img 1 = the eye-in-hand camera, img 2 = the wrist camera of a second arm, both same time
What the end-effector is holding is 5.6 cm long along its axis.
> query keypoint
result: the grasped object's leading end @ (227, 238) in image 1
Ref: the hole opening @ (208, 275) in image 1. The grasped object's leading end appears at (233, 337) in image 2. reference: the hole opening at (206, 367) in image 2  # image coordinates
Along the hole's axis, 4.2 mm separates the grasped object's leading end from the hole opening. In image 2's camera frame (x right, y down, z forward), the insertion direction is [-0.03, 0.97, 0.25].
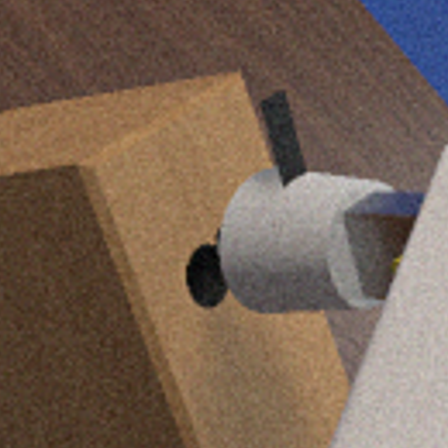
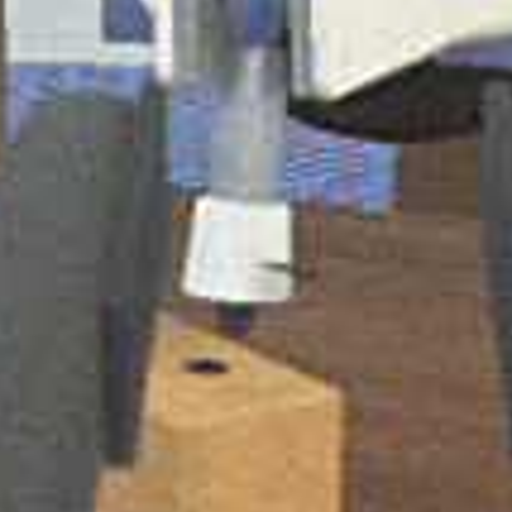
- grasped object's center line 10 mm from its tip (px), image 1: (320, 242)
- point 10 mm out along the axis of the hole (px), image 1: (304, 265)
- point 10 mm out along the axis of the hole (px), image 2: (208, 281)
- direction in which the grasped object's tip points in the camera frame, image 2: [-0.08, 0.99, 0.11]
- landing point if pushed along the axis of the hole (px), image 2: (232, 374)
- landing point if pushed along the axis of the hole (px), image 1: (187, 243)
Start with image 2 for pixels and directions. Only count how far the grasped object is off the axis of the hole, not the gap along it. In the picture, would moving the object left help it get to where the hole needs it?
Yes
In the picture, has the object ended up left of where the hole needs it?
No
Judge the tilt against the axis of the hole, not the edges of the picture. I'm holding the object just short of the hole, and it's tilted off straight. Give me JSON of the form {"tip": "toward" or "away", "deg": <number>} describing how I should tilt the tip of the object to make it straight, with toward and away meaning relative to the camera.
{"tip": "away", "deg": 8}
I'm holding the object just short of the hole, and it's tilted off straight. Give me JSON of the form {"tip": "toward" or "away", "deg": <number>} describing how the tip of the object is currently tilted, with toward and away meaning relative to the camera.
{"tip": "toward", "deg": 8}
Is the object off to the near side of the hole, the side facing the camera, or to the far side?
near
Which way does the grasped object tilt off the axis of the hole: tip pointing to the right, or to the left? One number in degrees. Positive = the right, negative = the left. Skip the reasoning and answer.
-3
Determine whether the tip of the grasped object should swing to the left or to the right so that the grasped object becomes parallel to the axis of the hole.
right
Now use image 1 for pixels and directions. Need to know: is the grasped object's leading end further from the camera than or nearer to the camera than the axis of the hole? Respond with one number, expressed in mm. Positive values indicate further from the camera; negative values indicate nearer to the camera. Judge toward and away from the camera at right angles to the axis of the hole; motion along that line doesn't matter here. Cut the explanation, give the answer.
-2.3
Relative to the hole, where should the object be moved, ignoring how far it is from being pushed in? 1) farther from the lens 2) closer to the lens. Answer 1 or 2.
1
